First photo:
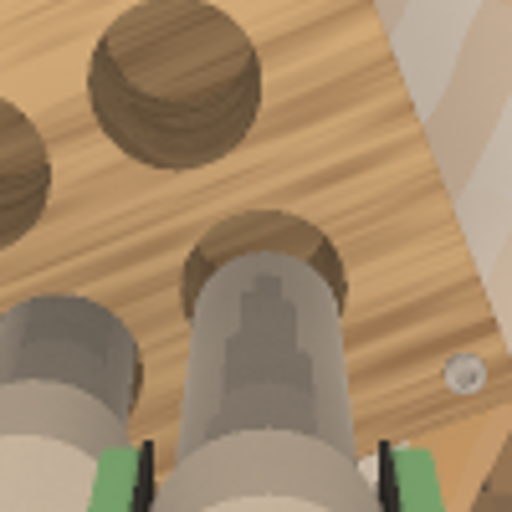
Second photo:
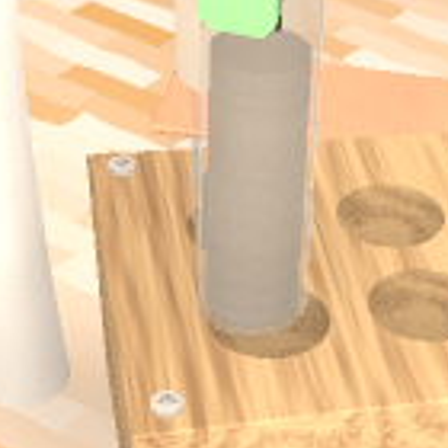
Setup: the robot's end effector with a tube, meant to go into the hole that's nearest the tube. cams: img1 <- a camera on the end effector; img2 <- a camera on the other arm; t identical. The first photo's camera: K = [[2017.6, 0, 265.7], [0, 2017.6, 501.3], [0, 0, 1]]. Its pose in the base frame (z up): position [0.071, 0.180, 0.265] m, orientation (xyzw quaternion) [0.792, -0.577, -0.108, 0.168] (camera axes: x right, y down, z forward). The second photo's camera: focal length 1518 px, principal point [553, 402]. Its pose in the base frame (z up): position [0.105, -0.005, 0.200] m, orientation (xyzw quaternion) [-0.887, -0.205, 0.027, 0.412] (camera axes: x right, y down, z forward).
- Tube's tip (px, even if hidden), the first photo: [266, 320]
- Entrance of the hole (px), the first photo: [263, 290]
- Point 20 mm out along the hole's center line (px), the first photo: [268, 348]
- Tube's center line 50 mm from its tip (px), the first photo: [266, 477]
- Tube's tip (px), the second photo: [251, 307]
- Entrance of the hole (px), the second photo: [270, 319]
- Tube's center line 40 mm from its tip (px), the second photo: [260, 75]
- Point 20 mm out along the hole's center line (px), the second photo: [269, 213]
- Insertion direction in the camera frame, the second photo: [-0.12, 0.74, 0.66]
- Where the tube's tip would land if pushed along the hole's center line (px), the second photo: [251, 317]
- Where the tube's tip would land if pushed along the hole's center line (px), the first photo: [265, 315]
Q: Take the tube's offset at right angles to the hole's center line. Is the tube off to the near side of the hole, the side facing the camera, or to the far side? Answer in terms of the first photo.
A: far
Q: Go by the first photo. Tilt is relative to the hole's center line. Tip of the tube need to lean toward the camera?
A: Yes
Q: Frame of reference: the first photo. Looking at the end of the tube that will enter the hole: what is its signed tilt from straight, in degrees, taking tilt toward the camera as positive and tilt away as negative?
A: -2°
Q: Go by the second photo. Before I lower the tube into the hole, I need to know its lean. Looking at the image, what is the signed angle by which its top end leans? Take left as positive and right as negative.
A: -2°
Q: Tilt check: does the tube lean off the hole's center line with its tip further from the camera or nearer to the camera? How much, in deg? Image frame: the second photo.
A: Nearer, 1°
